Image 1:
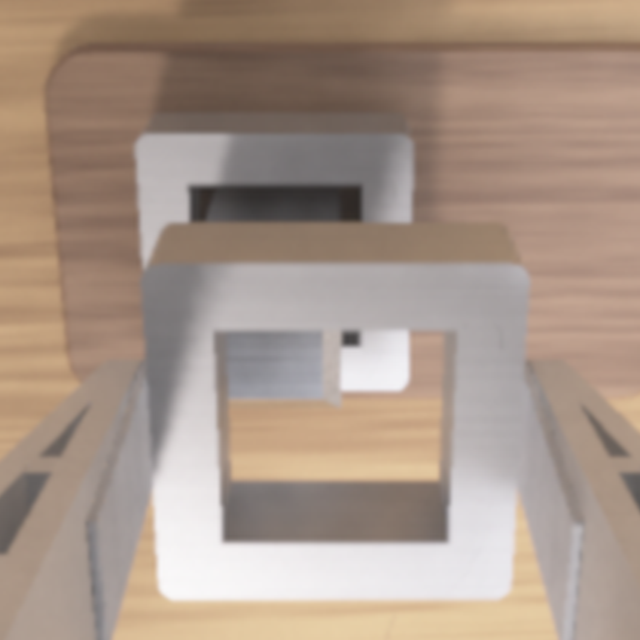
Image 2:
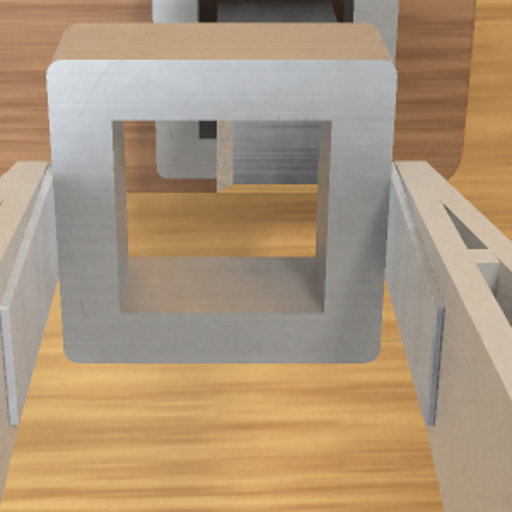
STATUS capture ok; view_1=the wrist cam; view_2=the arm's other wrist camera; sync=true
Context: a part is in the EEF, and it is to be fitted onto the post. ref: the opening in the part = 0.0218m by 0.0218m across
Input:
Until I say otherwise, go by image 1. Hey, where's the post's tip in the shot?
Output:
(266, 347)
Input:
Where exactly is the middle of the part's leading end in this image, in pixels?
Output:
(335, 384)
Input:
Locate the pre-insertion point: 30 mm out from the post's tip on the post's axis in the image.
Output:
(250, 469)
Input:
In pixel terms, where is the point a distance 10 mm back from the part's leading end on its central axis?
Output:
(335, 425)
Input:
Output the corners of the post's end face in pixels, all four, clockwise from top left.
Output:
(207, 293), (322, 293), (322, 399), (212, 399)
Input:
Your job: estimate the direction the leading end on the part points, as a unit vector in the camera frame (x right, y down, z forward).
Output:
[0.00, -0.42, 0.91]
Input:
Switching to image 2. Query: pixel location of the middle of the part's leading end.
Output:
(221, 170)
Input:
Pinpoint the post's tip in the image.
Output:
(283, 137)
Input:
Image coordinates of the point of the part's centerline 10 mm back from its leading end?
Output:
(221, 206)
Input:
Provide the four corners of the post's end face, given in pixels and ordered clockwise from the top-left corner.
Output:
(233, 88), (336, 88), (332, 184), (232, 184)
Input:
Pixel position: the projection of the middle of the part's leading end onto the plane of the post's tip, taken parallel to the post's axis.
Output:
(221, 137)
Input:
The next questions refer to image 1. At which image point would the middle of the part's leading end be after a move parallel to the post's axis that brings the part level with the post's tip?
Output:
(335, 347)
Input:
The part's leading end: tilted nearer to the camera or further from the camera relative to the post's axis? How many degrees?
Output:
0°
